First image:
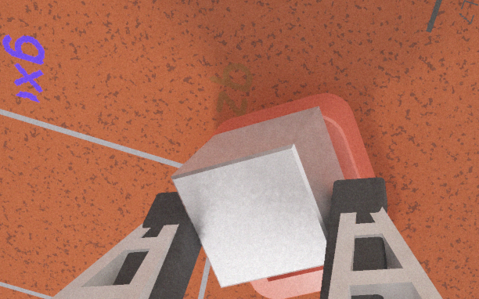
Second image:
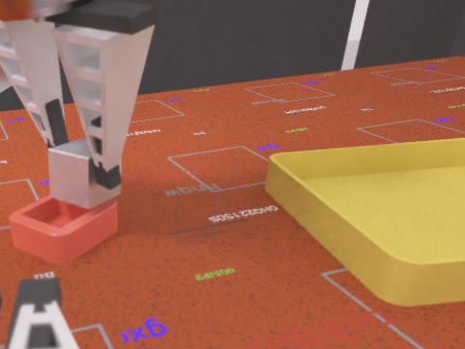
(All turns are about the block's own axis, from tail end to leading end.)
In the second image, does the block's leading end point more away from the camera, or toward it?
Away
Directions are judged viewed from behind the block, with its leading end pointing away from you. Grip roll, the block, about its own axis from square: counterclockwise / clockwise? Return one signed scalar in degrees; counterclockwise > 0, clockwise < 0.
+12
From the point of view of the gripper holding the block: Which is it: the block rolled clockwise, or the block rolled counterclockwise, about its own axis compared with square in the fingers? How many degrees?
12 deg counterclockwise
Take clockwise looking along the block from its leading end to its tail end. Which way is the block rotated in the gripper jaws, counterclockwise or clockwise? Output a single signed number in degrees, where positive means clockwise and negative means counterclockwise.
+12
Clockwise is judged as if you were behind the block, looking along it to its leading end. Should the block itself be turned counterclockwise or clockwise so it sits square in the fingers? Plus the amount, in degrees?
12 deg clockwise
